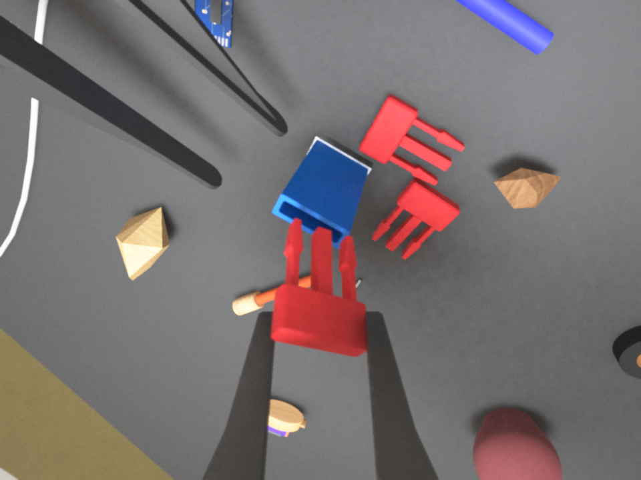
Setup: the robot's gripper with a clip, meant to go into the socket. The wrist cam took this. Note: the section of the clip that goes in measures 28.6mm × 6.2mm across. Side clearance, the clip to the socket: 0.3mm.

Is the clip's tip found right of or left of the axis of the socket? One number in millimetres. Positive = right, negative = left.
5.6
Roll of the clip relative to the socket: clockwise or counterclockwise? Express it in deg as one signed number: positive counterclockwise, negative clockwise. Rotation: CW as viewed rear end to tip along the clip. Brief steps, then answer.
Across its tip, its midline runs from (291, 222) to (349, 241)
Matched to the socket, that would run from (291, 223) to (349, 240)
So it's rolled about 2° clockwise
Final answer: -2
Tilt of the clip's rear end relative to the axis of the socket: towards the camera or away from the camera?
away
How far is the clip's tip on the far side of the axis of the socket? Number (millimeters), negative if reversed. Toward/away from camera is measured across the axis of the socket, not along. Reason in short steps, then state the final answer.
Tip at (321, 232), socket at (310, 222)
Gap along the axis ≈ 10.7 mm
Pushed straight in, it lands at (326, 218)
Its miss has a component of 10.1 px towards the camera
Scale that way ≈ 1.95 px/mm
Offset = 10.1 / 1.95 = 5.2 mm
Final answer: -5.2
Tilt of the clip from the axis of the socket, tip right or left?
left
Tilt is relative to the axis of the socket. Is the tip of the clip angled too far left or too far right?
Too far left
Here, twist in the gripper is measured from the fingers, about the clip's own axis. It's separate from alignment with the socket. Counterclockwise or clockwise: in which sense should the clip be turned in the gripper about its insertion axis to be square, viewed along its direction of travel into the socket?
Counterclockwise
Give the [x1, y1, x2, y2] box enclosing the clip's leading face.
[288, 217, 353, 245]
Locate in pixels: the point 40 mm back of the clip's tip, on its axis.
(321, 325)
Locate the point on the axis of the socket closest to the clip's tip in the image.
(304, 236)
